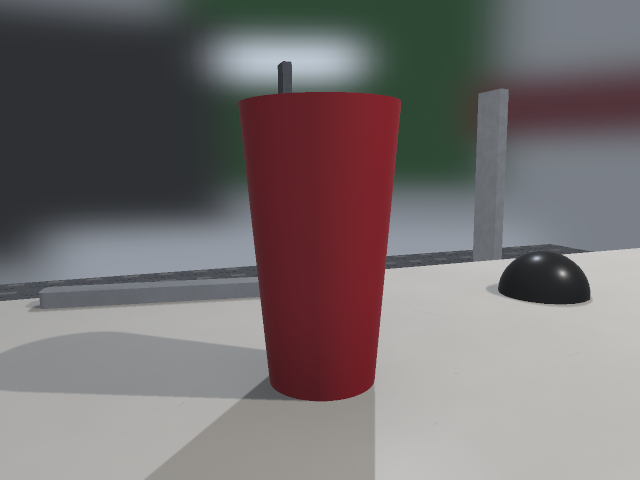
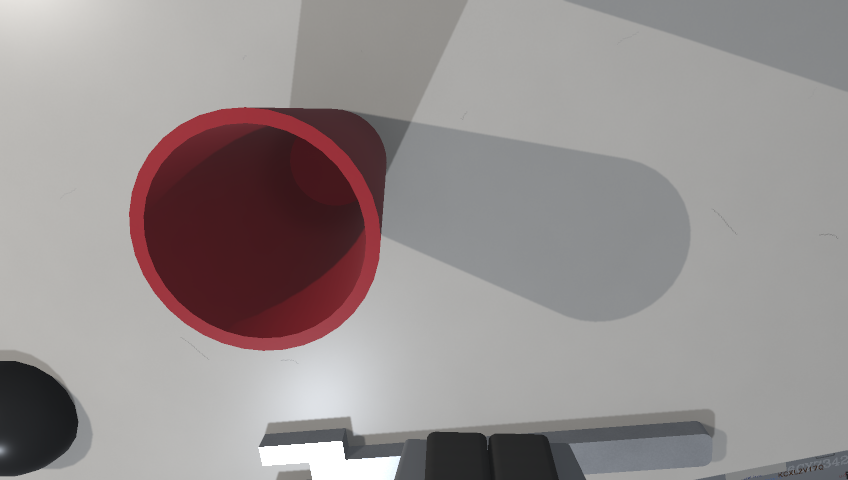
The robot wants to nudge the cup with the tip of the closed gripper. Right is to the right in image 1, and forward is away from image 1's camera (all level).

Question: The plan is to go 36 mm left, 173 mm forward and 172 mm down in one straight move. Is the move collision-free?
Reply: Yes.
